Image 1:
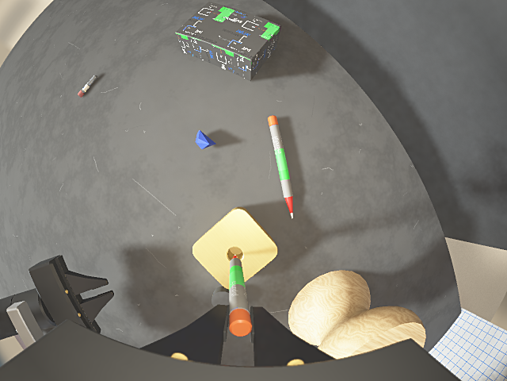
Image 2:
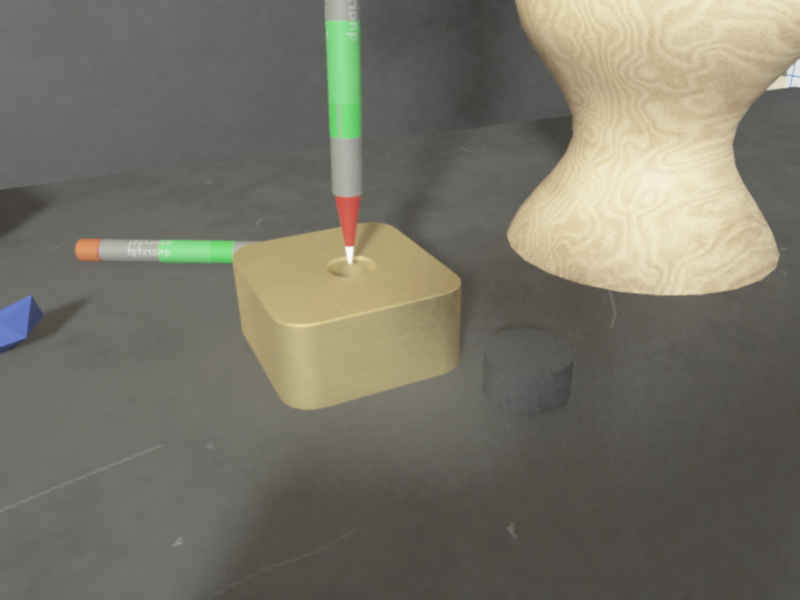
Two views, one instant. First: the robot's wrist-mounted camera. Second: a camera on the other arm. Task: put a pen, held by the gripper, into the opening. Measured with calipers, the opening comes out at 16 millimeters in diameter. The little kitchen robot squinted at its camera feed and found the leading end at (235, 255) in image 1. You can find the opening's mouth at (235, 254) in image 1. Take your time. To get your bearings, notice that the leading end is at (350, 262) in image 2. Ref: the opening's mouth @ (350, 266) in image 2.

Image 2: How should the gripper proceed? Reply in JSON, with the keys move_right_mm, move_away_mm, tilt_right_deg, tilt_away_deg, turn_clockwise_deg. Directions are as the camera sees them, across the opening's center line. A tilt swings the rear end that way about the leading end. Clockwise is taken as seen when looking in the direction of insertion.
{"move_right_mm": 0.2, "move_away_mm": 0.0, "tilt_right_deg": -2, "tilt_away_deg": -4, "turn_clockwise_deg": 0}
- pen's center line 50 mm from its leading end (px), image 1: (236, 274)
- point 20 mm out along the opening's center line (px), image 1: (234, 261)
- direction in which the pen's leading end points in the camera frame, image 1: [-0.11, 0.01, 0.99]
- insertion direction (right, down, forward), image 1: [-0.03, 0.01, 1.00]
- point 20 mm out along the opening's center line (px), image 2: (347, 212)
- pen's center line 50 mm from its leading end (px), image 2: (345, 118)
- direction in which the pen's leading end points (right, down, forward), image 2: [0.00, 0.92, 0.39]
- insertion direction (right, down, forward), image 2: [0.02, 0.89, 0.45]
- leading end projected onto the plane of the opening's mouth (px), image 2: (350, 266)
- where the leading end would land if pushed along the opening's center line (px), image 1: (235, 254)
